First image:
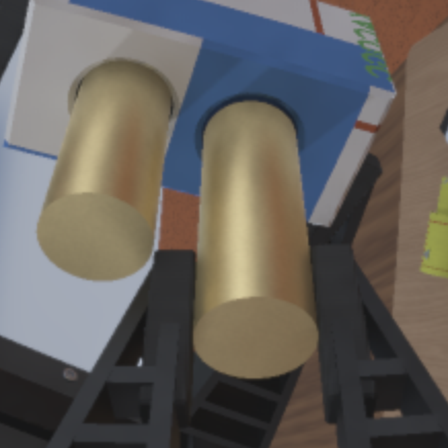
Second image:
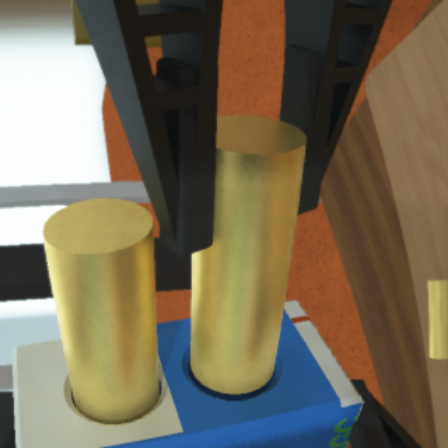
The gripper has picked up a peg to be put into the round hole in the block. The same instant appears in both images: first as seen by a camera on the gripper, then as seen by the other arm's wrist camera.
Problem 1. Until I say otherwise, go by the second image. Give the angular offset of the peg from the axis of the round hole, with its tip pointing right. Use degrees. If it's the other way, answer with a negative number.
0
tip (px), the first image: (249, 140)
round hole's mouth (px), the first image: (249, 140)
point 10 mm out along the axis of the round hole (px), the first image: (250, 169)
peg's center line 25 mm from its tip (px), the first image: (252, 220)
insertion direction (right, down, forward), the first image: [0.01, -0.56, 0.83]
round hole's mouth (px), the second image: (232, 363)
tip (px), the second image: (232, 362)
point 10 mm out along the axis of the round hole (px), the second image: (235, 329)
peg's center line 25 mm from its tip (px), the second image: (240, 270)
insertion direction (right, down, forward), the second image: [0.00, 0.78, 0.63]
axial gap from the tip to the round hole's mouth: 0.1 mm
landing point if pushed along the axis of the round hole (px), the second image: (232, 363)
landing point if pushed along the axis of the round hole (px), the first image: (249, 140)
